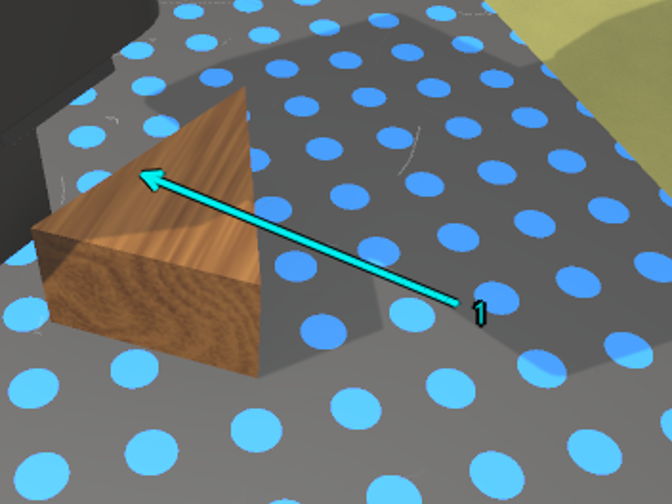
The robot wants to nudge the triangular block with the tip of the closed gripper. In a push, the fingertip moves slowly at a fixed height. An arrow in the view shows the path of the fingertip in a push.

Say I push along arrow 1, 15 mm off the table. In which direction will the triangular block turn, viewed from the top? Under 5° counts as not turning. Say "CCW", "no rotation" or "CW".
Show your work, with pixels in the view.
The push goes from (455, 303) to (143, 174).
In the view, it goes mostly left.
The center of mass is at (184, 238). Projected to the push's height, it's at (184, 233).
The push's line passes above the center of mass.
Pushing left, above the center of mass, turns it counterclockwise.
Answer: CCW
